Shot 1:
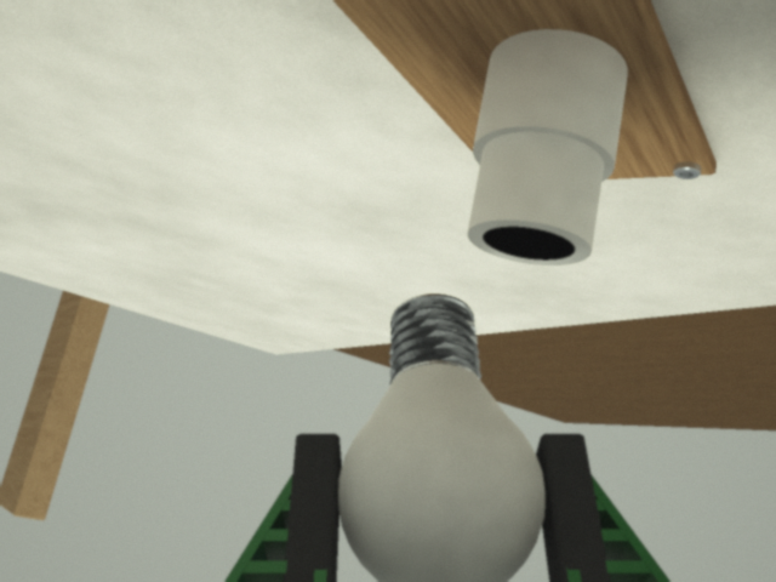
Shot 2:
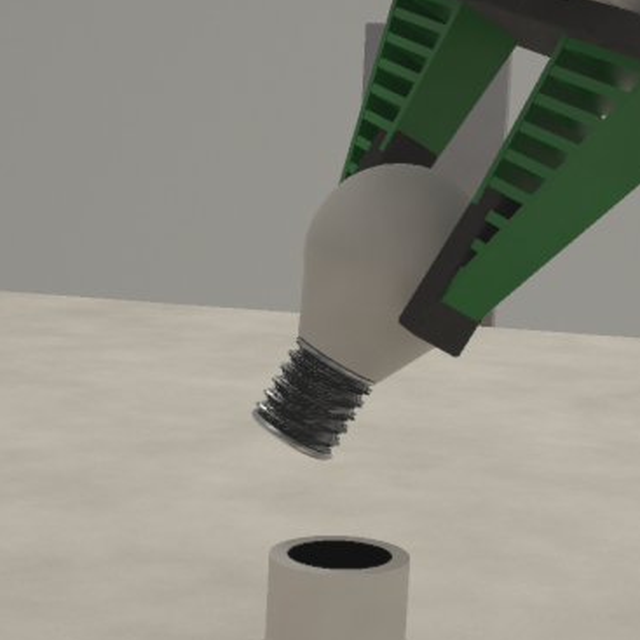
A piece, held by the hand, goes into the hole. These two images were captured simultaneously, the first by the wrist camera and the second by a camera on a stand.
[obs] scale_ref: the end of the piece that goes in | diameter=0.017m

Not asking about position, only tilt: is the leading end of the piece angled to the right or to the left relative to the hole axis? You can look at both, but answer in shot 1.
Left
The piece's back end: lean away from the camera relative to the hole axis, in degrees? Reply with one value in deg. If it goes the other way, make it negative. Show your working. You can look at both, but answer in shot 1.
If it were straight, the piece would be seen about 77° from end-on
It's seen about 51° from end-on
Its back end leans 77 - 51 = 26° nearer to the camera, so its leading end points further from the camera
=> -26
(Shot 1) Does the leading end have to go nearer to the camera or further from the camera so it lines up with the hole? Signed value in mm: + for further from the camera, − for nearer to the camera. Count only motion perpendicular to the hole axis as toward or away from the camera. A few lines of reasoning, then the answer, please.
Shot 1: leading end at [432, 319], hole at [528, 244]
Shot 2: leading end at [289, 437], hole at [339, 554]
Let g be the gap along the axis, d the offset away from shot 1's camera, and s the offset to the right in shot 1
s ≈ -15.8 mm
In shot 1 it looks 17.3 mm out along the axis: 0.94 g + 0.34 d + 0.02 s = 17.3
In shot 2 it looks -10.1 mm across the axis (right is positive): -0.88 d + 0.47 s = -10.1
Solving: g = 17.6 mm, d = 3.0 mm
=> -3.0
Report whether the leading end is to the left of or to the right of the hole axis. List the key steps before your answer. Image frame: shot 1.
Leading end at [432, 319], hole at [528, 244]
Gap along the axis ≈ 17.6 mm
Pushed straight in, it lands at [448, 235]
Its miss has a component of 80.1 px to the left
Scale that way ≈ 5.07 px/mm
Offset = 80.1 / 5.07 = 15.8 mm
=> Left
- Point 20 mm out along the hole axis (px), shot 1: [512, 342]
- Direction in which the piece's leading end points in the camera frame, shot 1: [0.00, -0.75, 0.66]
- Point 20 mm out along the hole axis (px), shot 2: [345, 441]
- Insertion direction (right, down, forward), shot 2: [-0.06, 0.99, 0.13]
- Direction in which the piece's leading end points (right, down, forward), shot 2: [-0.53, 0.85, 0.05]
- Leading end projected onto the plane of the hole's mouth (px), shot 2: [285, 532]
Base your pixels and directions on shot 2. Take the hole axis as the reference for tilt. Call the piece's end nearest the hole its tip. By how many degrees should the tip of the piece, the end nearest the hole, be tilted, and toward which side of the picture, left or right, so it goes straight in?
28° to the right
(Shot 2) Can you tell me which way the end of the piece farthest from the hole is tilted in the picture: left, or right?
Right
